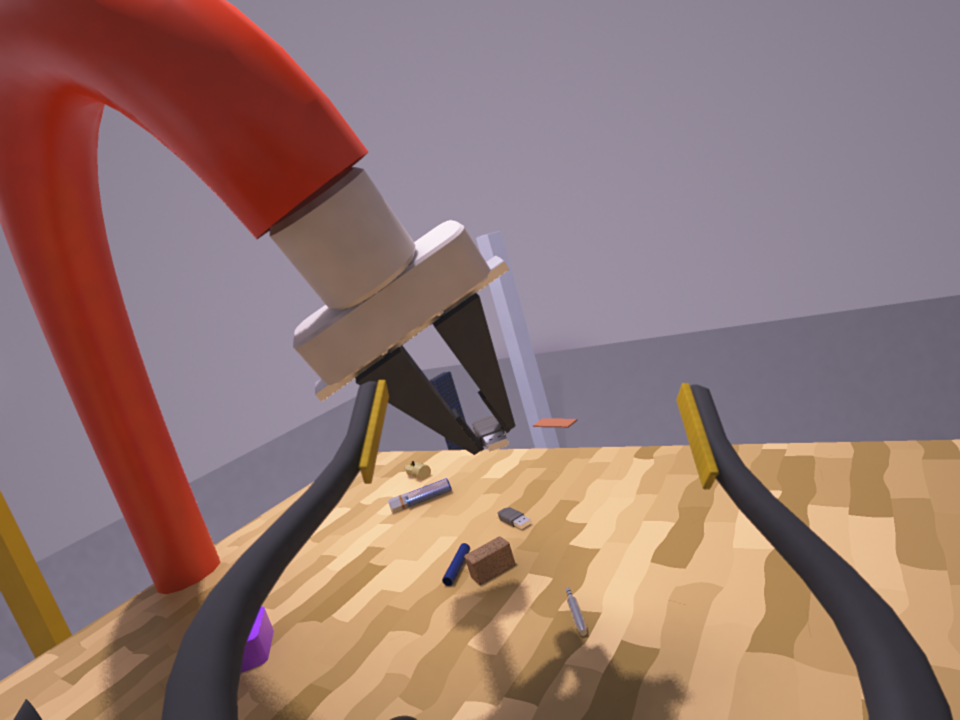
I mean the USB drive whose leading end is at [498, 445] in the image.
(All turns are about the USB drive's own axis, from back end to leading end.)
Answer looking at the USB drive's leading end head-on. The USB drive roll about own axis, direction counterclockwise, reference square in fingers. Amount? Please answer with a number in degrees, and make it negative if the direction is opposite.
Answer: -19
